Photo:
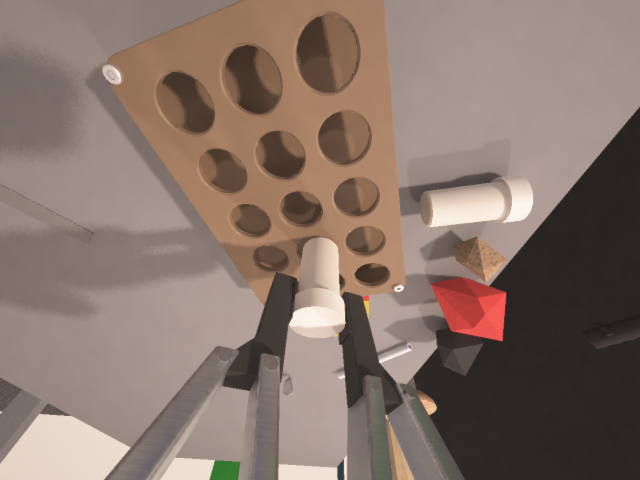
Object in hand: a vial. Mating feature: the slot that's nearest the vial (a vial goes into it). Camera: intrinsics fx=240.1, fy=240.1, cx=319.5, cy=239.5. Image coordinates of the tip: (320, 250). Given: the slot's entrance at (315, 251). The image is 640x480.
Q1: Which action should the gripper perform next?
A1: Move the vial 3.0 mm to the left and 2.9 mm further from the camera. Then push it straight in.
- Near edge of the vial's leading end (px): (321, 237)
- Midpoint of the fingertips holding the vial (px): (317, 291)
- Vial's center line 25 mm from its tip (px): (318, 280)
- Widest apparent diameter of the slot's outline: 37 px
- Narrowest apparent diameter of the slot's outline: 27 px
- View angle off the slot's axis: 42 deg
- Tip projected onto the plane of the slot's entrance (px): (320, 248)
